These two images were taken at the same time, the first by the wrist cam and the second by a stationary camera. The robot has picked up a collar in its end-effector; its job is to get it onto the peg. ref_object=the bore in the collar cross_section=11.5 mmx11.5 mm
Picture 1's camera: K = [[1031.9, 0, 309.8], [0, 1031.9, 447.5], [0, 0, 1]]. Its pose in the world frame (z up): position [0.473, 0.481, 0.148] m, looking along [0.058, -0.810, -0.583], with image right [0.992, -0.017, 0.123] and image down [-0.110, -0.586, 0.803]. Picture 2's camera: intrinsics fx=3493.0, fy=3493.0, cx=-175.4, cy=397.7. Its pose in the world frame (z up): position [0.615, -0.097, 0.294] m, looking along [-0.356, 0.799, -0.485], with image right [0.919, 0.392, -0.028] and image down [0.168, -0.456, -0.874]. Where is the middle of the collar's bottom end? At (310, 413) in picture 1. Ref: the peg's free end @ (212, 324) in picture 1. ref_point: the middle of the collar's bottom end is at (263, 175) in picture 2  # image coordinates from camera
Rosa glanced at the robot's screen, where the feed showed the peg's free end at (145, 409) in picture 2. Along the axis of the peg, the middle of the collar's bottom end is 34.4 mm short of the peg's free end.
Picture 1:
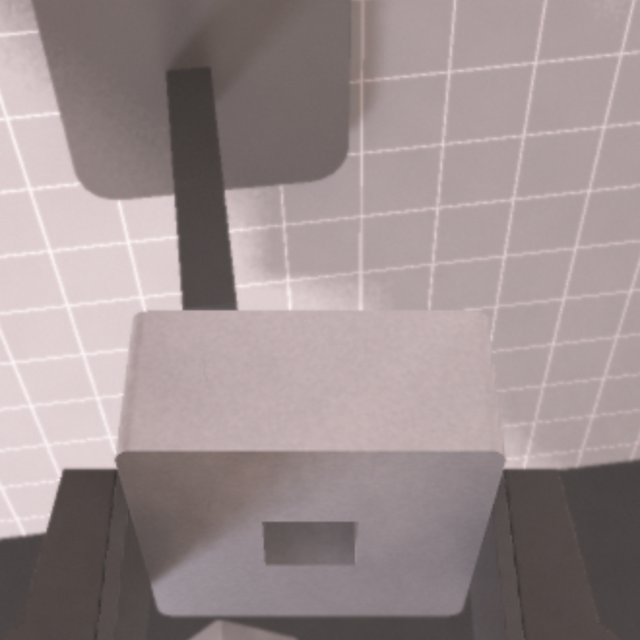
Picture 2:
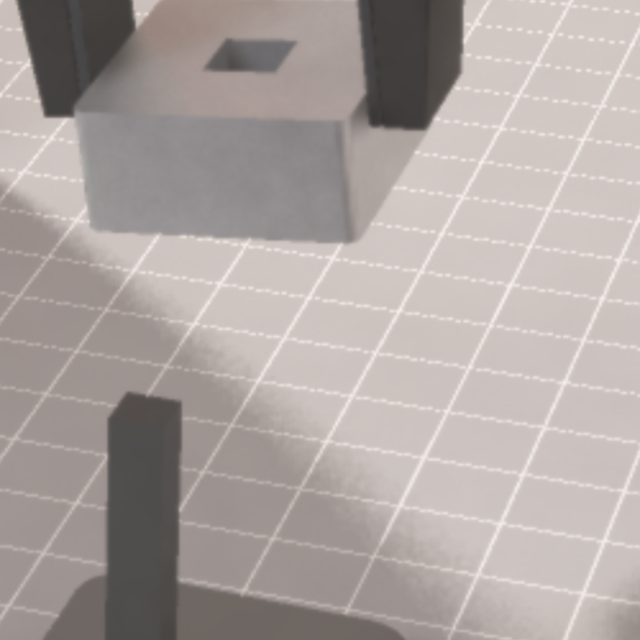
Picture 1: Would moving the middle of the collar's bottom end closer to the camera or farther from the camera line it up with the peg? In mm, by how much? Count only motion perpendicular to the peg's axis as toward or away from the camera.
Farther, 17.1 mm
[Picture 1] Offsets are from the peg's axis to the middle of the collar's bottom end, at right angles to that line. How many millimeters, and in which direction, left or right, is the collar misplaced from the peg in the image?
12.9 mm, right
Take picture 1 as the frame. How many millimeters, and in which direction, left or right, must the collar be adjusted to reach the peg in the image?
12.9 mm, left
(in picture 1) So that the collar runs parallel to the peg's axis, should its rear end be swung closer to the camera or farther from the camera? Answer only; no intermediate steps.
Closer
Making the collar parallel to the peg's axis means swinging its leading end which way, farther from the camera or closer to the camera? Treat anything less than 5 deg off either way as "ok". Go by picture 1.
ok
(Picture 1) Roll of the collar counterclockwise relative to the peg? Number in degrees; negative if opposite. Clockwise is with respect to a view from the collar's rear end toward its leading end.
-1
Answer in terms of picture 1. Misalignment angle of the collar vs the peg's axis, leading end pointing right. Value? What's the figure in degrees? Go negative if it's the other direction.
7
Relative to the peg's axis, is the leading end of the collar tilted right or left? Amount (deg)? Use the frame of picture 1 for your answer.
Right, 7 deg
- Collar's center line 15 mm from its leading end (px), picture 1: (310, 509)
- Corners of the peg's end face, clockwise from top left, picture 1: (182, 308), (237, 302), (241, 339), (188, 345)
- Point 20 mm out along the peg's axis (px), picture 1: (221, 418)
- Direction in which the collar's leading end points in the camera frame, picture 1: [0.00, -0.83, 0.55]
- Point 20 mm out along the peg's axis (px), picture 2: (147, 294)
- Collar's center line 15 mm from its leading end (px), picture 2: (253, 85)
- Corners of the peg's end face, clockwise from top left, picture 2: (126, 391), (182, 401), (164, 428), (107, 418)
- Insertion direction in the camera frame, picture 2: [0.03, 0.87, 0.49]
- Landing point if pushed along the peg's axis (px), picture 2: (256, 372)
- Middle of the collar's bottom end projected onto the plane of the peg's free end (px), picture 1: (282, 238)
